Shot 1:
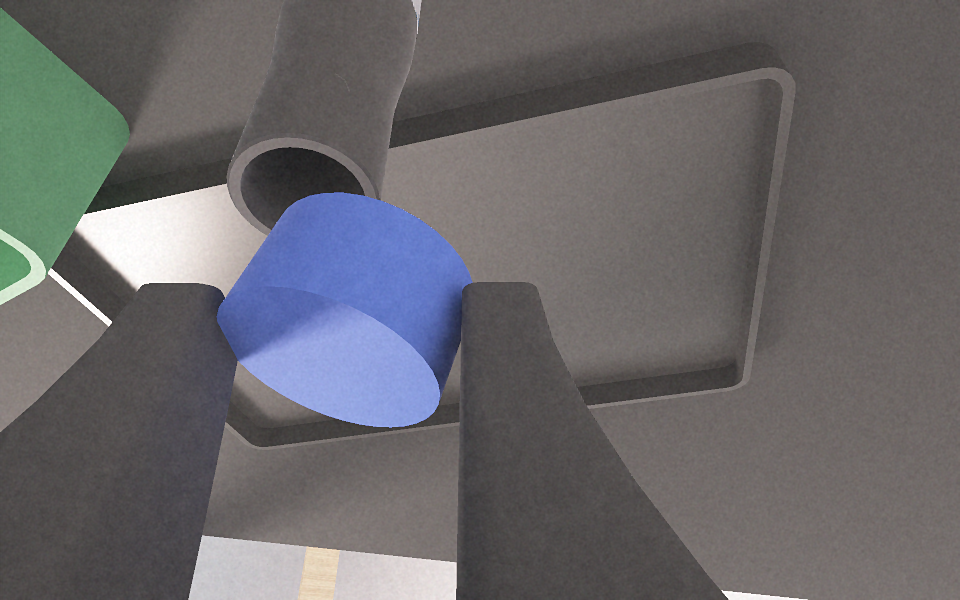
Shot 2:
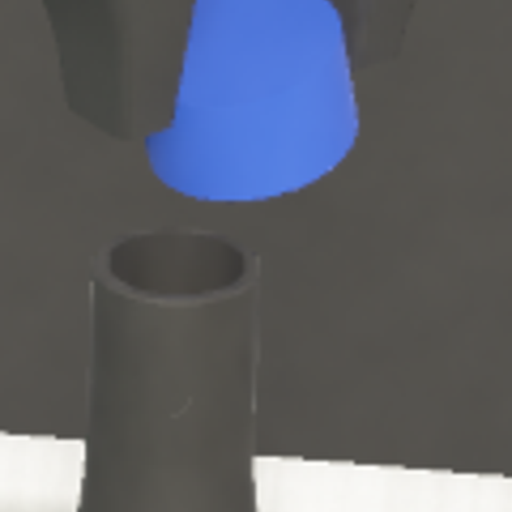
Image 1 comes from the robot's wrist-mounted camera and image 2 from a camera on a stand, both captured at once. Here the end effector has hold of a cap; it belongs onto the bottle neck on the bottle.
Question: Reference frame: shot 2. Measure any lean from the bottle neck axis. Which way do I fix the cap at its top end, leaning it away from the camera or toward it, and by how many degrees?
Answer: Away from the camera, 11°

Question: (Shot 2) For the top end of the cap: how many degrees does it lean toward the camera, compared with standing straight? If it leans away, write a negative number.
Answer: +11°

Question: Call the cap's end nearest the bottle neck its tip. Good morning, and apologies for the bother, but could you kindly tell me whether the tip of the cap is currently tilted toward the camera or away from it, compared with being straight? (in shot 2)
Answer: Away

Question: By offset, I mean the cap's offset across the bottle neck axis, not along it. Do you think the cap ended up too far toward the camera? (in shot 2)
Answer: No

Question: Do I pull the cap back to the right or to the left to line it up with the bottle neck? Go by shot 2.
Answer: left

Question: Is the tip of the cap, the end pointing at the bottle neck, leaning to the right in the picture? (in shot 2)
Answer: Yes

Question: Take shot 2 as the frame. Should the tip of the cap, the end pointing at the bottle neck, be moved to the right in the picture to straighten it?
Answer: No
